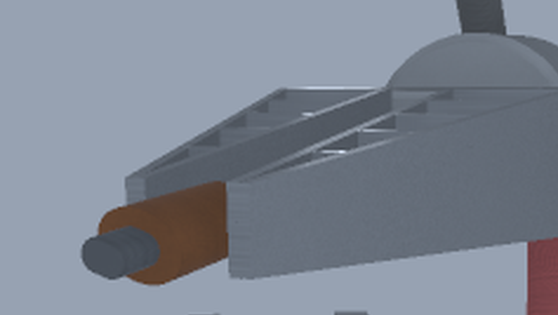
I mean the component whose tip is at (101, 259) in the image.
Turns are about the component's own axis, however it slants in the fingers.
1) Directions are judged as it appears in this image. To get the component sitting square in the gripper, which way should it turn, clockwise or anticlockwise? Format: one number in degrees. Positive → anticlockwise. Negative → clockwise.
18
